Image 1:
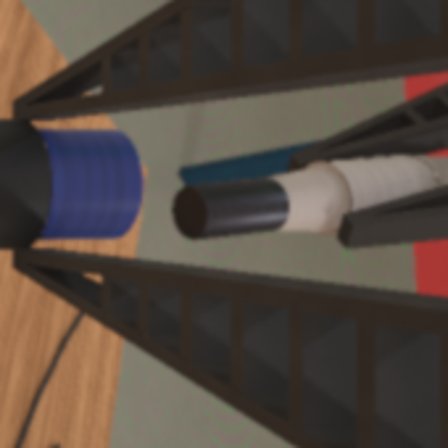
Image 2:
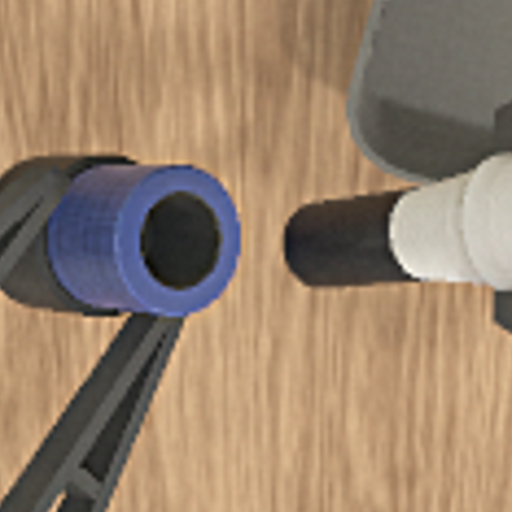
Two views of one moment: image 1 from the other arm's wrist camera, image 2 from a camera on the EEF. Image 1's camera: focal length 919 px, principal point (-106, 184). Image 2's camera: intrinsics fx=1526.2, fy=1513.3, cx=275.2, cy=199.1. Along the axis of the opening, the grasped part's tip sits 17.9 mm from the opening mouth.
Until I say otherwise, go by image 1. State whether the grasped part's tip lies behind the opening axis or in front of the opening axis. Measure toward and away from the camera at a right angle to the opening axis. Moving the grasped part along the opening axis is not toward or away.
behind

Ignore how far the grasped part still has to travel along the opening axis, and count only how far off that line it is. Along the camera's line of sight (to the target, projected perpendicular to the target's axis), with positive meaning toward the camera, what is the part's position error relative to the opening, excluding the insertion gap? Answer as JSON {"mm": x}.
{"mm": -4.5}

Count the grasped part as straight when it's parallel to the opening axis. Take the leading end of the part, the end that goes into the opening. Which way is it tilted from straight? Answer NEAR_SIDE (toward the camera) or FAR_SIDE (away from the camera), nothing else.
NEAR_SIDE

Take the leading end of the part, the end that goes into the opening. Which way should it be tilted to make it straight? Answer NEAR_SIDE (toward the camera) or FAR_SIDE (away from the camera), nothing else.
FAR_SIDE

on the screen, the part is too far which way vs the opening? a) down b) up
a

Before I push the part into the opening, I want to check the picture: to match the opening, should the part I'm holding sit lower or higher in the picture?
higher

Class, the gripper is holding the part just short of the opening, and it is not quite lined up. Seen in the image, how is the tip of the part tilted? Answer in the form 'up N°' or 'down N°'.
down 4°
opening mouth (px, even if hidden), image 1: (114, 184)
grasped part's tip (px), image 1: (188, 213)
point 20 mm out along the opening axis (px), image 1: (213, 184)
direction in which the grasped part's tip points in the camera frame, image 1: [-0.93, 0.07, -0.36]
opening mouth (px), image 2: (181, 240)
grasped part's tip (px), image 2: (315, 246)
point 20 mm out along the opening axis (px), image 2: (280, 246)
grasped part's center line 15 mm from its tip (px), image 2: (400, 236)
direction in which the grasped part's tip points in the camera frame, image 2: [-0.60, 0.09, 0.79]
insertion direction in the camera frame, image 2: [-0.61, -0.01, 0.79]
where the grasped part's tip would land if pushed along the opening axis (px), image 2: (226, 240)
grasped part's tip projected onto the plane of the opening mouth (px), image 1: (102, 213)
